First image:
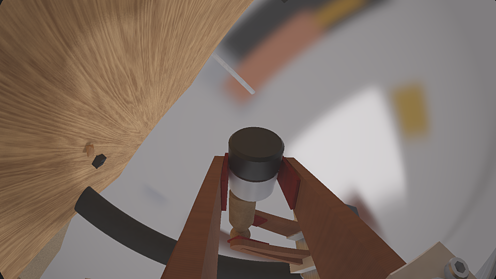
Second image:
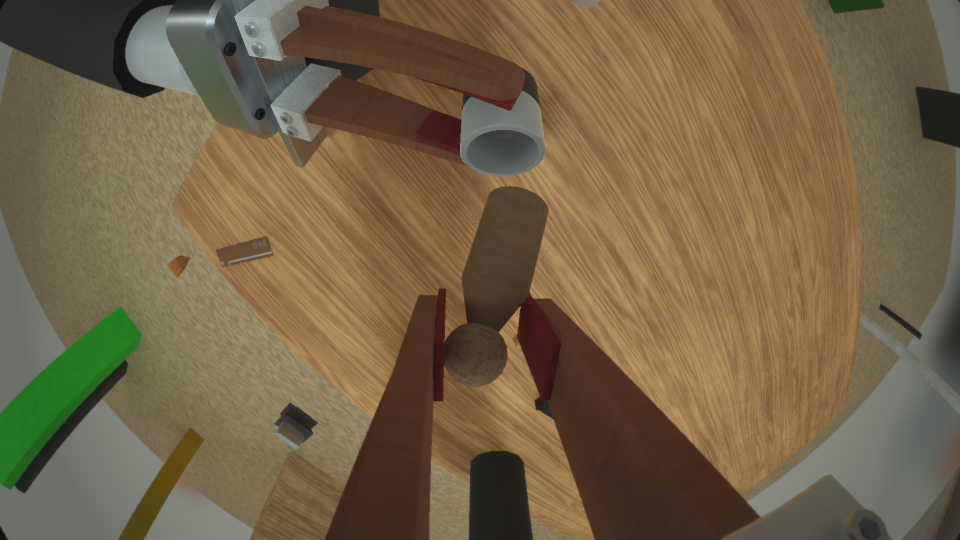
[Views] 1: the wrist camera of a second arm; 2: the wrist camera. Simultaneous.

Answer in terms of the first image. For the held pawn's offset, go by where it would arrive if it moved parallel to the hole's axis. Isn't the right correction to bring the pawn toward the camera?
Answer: Yes
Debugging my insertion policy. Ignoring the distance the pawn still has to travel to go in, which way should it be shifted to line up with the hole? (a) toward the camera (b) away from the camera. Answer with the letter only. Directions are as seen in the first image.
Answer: a
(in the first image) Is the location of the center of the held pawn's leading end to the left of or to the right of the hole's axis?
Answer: Left
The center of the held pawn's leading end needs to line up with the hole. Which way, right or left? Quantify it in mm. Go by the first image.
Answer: Right, 4.3 mm
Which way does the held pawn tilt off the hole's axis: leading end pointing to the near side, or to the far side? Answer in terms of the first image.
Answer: Far side
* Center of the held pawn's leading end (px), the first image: x=243, y=191
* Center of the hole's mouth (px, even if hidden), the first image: x=251, y=183
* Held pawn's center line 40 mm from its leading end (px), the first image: x=240, y=232
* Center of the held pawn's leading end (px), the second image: x=518, y=203
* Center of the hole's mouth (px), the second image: x=502, y=153
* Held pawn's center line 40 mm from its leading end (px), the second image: x=477, y=346
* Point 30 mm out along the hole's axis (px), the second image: x=505, y=251
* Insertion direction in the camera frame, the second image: [0.00, -0.95, 0.32]
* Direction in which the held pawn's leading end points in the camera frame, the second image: [0.28, -0.90, 0.33]
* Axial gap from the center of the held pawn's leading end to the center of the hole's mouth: 14.0 mm
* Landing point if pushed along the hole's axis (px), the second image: x=516, y=163
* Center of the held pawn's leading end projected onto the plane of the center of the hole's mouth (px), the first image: x=244, y=176
